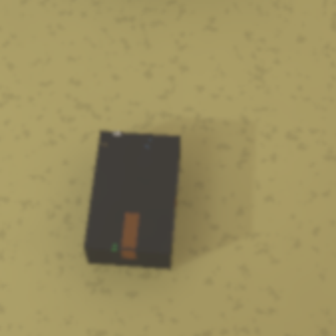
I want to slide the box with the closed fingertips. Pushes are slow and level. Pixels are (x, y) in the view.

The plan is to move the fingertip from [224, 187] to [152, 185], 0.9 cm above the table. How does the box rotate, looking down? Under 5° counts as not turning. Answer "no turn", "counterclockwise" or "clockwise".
counterclockwise
